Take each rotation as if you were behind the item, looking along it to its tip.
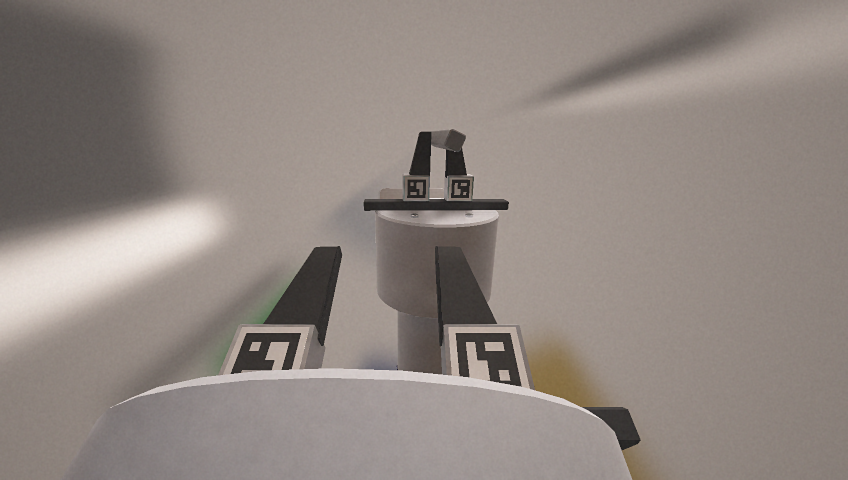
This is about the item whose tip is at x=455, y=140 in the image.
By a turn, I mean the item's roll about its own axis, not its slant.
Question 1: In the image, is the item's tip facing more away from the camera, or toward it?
toward
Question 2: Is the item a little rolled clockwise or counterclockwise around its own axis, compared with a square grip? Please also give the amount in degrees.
counterclockwise, 23.2°
